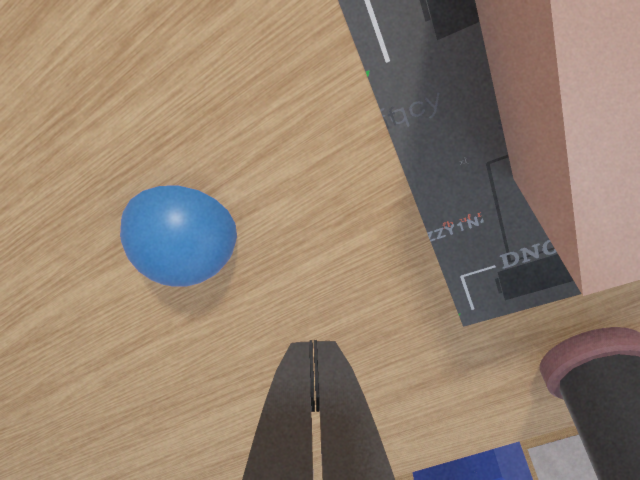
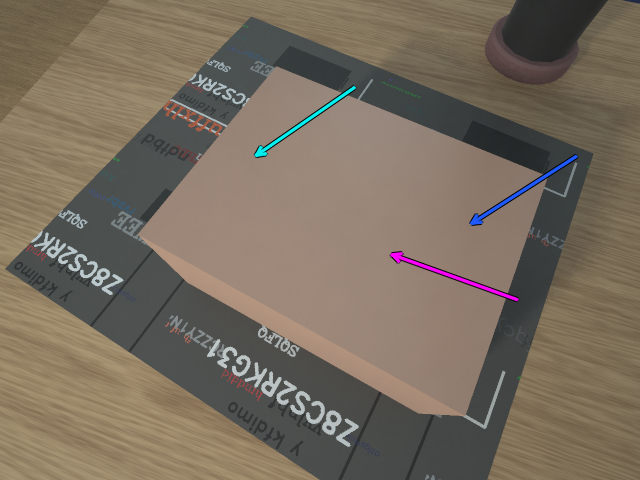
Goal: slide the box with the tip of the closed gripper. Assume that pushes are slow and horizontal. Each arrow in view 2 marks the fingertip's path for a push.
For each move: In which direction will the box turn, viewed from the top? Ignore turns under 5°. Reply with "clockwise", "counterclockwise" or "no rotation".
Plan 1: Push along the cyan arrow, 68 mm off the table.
counterclockwise
